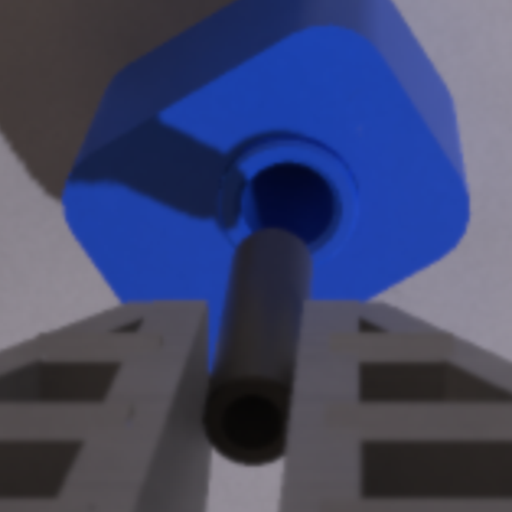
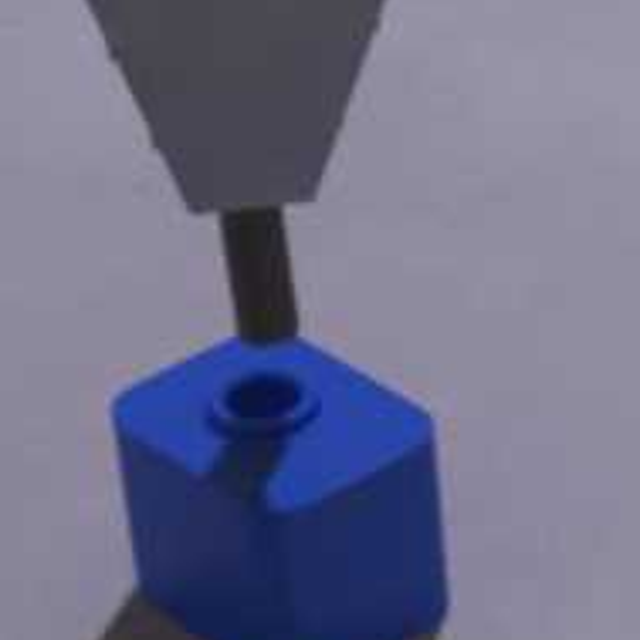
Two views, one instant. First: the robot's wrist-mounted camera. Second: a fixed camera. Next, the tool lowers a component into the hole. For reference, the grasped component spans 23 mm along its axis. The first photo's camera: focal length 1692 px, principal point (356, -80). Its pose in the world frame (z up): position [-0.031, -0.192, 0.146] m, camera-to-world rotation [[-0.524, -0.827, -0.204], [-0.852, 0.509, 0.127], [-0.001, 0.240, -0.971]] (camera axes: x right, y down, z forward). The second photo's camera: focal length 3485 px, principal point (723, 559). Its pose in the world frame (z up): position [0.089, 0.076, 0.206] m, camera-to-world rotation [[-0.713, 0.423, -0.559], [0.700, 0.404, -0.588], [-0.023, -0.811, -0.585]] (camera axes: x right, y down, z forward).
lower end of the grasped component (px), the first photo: (271, 267)
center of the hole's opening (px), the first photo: (287, 208)
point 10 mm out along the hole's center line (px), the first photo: (282, 264)
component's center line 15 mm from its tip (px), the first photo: (260, 362)
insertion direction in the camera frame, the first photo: [0.00, -0.24, 0.97]
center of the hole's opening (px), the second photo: (262, 394)
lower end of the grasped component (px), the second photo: (268, 329)
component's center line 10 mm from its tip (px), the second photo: (254, 239)
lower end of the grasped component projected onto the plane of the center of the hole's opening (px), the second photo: (276, 397)
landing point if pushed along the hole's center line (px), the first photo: (276, 223)
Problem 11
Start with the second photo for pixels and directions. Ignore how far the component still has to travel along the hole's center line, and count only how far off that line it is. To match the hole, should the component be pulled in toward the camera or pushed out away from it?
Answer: Pushed out
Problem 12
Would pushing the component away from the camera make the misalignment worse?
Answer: No
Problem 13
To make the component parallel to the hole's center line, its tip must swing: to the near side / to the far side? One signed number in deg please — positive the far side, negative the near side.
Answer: -0.2
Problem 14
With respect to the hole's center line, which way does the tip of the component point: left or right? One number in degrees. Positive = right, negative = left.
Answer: 1.7
